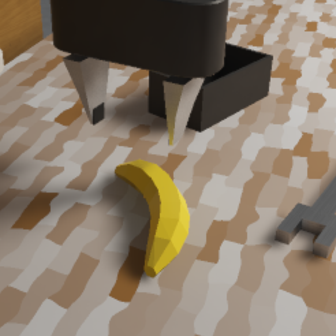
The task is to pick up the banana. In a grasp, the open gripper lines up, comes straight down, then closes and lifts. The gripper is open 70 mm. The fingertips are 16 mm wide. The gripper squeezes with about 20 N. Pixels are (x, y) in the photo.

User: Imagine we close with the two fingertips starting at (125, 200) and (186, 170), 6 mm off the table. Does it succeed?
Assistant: Yes.
